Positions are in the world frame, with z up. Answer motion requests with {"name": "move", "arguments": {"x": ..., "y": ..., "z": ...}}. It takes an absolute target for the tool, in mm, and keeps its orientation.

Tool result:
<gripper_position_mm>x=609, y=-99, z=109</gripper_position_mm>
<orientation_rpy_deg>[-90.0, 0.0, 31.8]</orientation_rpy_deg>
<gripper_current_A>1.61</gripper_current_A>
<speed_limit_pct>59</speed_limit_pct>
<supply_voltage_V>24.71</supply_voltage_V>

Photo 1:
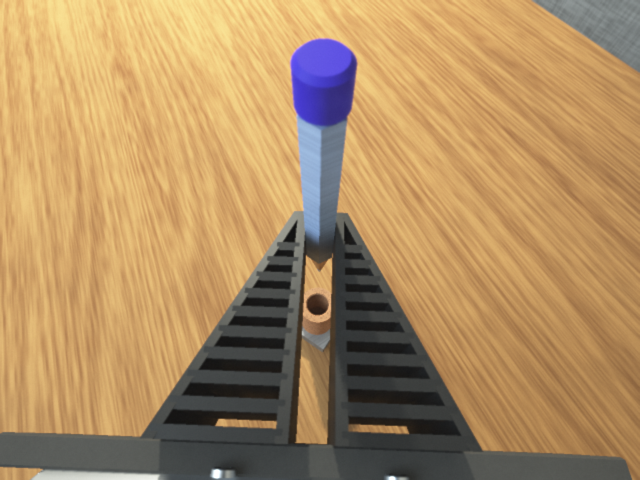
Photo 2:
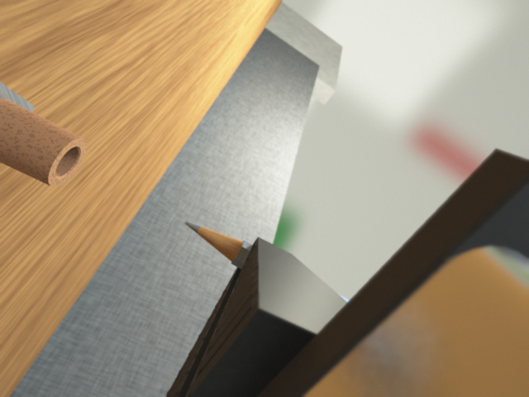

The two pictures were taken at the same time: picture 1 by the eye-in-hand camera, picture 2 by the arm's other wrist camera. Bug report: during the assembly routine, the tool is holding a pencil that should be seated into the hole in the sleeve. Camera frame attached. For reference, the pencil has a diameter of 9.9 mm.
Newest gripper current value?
1.61 A
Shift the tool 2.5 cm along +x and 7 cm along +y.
{"name": "move", "arguments": {"x": 634, "y": -29, "z": 109}}
